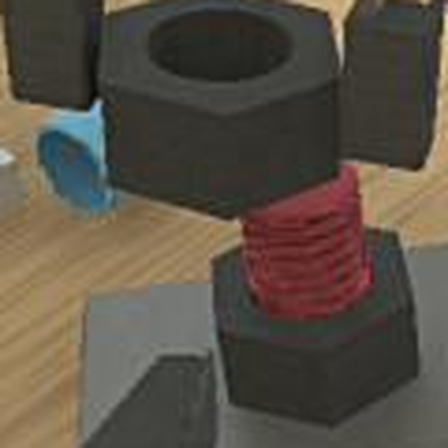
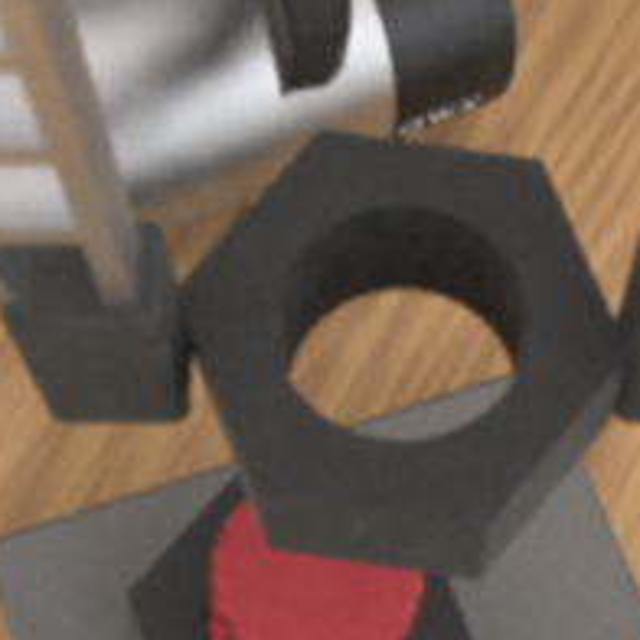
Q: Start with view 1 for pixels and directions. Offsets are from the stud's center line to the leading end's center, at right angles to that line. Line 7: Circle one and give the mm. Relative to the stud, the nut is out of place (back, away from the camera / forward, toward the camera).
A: Forward, toward the camera, 7 mm

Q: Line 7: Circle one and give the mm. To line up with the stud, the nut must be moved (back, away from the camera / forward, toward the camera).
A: Back, away from the camera, 7 mm

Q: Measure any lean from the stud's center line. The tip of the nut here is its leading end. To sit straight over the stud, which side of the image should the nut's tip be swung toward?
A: Right

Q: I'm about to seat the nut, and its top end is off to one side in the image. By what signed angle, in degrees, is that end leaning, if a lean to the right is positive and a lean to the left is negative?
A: 7°

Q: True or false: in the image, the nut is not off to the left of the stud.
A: False

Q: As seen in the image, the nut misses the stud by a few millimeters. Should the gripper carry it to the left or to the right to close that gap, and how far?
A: To the right, 8 mm

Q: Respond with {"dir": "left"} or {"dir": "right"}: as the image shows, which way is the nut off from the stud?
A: {"dir": "left"}
